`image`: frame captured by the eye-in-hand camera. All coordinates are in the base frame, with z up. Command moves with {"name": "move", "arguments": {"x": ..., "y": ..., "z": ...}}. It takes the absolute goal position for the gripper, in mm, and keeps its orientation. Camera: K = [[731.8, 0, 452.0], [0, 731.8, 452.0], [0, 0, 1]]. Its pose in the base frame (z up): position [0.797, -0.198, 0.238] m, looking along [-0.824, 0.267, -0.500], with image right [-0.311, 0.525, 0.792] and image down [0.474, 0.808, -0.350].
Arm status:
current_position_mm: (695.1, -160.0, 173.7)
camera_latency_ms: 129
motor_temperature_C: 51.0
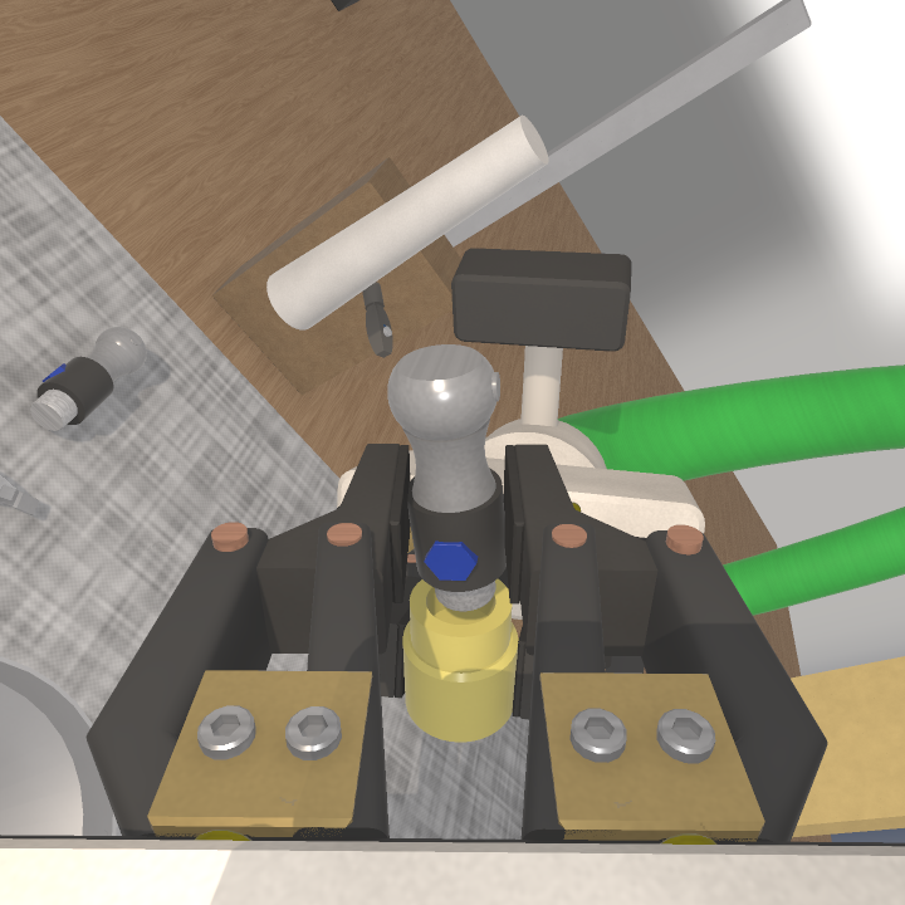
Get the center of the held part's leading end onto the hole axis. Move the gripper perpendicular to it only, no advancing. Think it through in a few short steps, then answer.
Now at (695.1, -160.0, 173.7)
Move by (2.0, -0.2, -0.2)
x: 695.1 + 2.0 = 697.1
y: -160.0 - 0.2 = -160.2
z: 173.7 - 0.2 = 173.5
Answer: {"name": "move", "arguments": {"x": 697.1, "y": -160.2, "z": 173.5}}

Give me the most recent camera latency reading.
129 ms

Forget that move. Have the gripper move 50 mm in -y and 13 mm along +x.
{"name": "move", "arguments": {"x": 708.1, "y": -210.0, "z": 173.7}}
